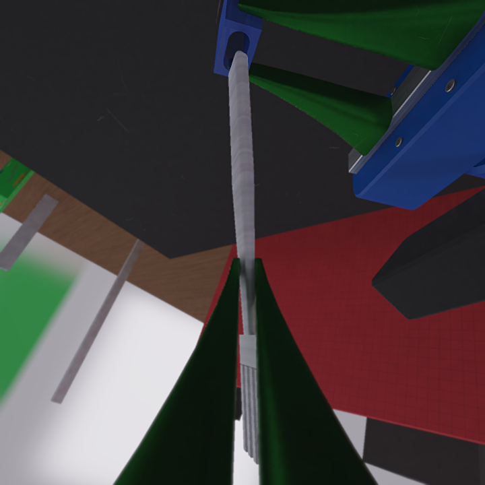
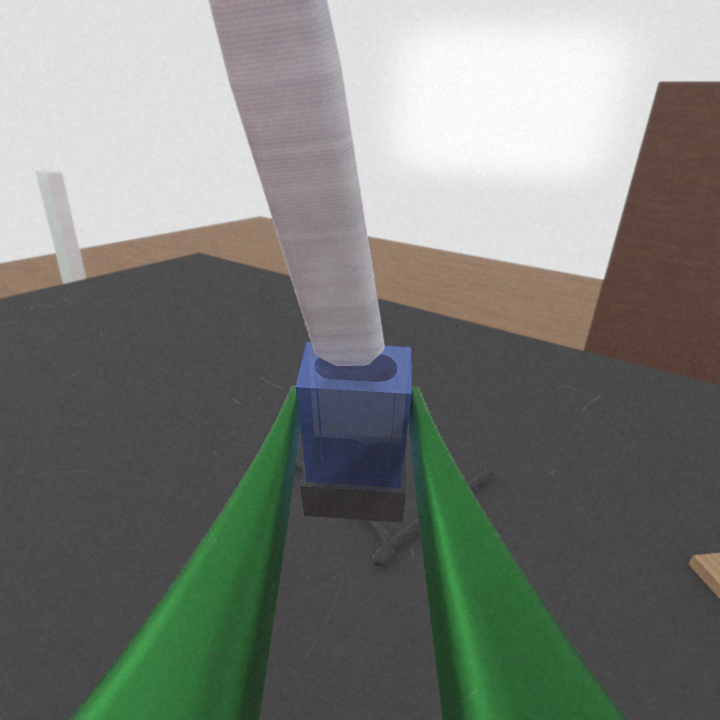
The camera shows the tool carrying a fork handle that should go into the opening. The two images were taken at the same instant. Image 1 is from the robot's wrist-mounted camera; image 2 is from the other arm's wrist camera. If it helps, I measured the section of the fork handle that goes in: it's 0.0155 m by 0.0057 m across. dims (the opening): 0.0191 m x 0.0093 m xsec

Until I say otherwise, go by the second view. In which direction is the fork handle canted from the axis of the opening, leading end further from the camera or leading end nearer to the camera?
further

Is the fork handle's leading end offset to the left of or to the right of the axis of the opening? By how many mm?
0.9 mm left

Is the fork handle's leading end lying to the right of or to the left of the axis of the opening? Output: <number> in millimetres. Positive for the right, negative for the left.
-0.9

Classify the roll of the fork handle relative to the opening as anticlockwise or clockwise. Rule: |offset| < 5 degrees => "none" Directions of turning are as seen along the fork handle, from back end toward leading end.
none

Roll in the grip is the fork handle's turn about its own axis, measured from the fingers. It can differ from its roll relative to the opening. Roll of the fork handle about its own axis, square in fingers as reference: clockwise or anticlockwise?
clockwise

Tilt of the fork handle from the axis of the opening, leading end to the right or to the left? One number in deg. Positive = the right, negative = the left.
9

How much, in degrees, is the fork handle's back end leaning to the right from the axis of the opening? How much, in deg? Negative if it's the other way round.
-9
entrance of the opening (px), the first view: (236, 52)
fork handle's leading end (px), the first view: (237, 59)
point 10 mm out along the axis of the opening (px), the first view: (234, 68)
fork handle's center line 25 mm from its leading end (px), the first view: (239, 108)
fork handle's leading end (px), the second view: (351, 359)
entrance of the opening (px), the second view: (356, 366)
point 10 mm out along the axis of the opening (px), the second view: (356, 332)
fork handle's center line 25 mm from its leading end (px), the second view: (330, 271)
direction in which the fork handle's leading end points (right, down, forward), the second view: [0.14, 0.65, 0.74]
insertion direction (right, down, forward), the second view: [-0.01, 0.74, 0.67]
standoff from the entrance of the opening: 2.8 mm
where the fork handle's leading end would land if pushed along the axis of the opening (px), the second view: (351, 369)
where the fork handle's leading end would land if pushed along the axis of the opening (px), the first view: (237, 55)
